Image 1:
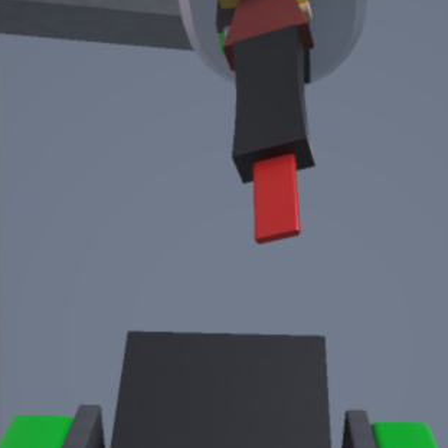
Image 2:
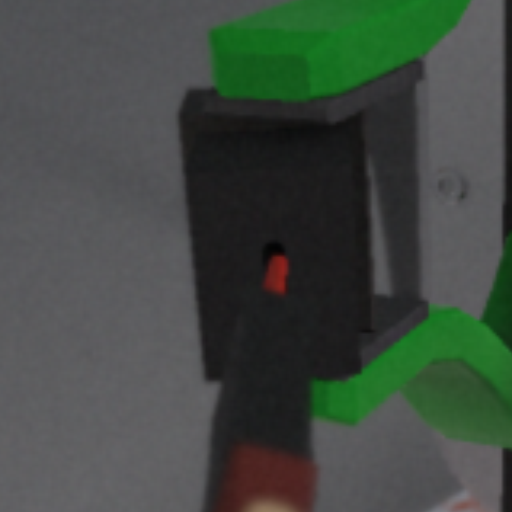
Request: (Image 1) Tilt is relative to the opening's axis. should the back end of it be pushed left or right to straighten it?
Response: right

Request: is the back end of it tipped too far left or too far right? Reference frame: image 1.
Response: left

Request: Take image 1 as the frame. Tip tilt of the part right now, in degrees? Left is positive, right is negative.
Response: -2°

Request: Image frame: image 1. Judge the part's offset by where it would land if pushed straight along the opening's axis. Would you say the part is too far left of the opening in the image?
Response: No

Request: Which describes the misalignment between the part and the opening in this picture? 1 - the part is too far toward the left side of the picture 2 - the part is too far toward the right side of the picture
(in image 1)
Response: 2

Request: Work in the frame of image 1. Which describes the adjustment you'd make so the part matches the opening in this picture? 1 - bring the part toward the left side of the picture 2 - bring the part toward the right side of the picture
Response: 1
